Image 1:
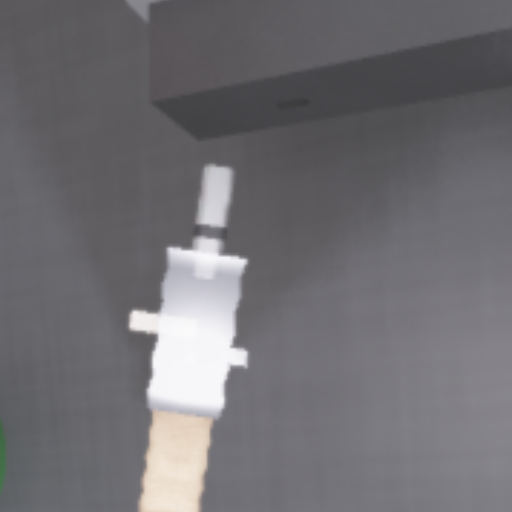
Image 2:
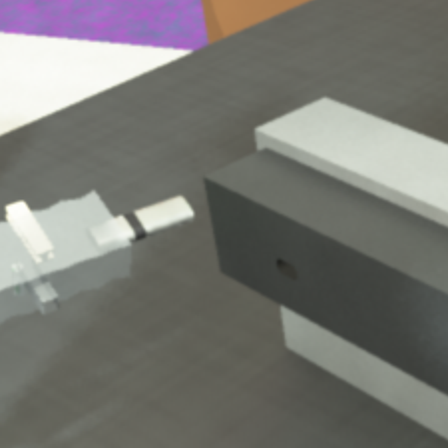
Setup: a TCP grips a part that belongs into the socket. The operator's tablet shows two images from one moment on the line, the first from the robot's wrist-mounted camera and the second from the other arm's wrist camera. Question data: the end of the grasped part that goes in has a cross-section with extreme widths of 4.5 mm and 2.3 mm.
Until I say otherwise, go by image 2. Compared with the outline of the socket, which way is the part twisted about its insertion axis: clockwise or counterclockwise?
It's twisted clockwise.

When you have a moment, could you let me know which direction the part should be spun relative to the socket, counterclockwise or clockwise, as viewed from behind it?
Counterclockwise

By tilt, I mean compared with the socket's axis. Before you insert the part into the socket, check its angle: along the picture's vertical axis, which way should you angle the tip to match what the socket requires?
Up

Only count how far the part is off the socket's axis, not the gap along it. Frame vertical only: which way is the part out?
Toward the top

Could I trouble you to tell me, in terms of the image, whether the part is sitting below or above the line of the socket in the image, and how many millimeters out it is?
Above, 15.3 mm

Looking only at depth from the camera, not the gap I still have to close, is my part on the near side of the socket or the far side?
It's on the near side.

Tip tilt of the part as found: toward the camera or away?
As found, the tip is tilted 6.6° toward the camera.
